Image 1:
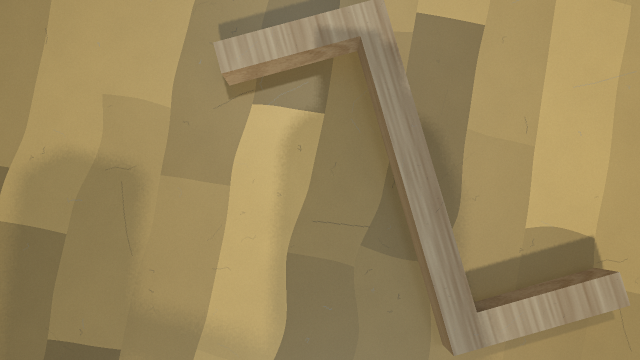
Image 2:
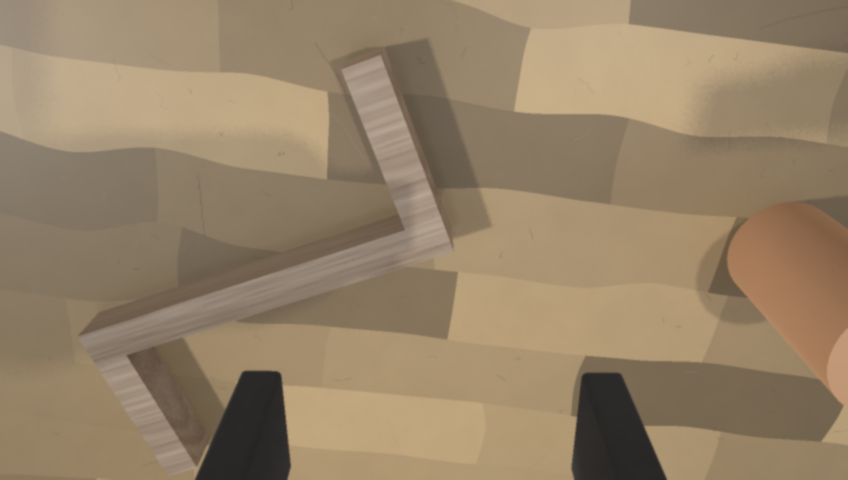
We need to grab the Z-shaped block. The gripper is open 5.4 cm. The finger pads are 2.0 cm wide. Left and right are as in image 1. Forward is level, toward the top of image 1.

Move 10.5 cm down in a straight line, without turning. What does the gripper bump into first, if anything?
Nothing
